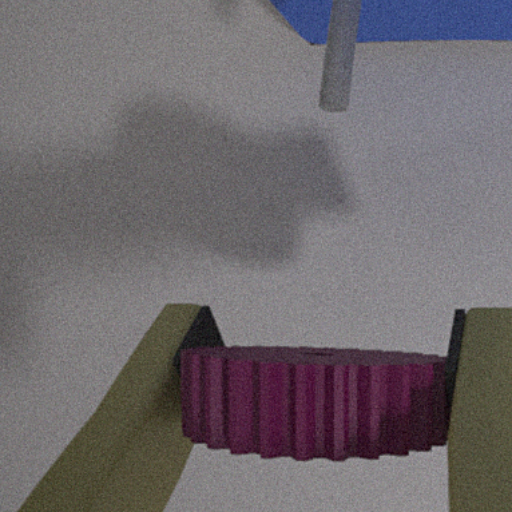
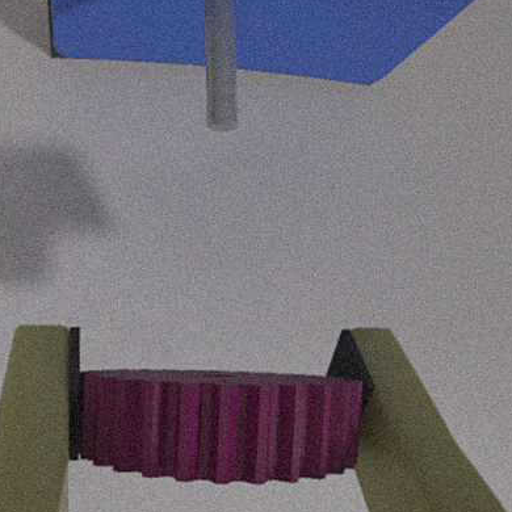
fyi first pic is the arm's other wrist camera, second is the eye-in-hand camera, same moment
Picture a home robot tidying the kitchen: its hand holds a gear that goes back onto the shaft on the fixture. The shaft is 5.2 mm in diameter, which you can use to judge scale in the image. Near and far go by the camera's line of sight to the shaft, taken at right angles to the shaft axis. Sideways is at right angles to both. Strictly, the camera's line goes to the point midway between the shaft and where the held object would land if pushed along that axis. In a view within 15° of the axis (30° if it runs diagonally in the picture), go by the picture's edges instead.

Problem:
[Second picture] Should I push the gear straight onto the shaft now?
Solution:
Yes. It's lined up and straight, so push it straight on.
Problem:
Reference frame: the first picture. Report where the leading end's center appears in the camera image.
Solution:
(318, 354)
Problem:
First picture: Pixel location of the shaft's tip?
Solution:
(333, 108)
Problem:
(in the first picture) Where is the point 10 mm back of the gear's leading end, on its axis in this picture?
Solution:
(317, 414)
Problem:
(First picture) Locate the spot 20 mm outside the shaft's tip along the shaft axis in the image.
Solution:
(322, 224)
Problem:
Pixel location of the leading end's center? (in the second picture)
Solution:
(220, 375)
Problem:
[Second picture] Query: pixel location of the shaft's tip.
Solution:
(222, 127)
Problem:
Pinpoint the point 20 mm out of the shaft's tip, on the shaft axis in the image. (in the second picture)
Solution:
(223, 244)
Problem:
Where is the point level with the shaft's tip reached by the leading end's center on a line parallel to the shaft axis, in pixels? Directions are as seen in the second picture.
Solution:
(222, 127)
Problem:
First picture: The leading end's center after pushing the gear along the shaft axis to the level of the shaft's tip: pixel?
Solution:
(334, 108)
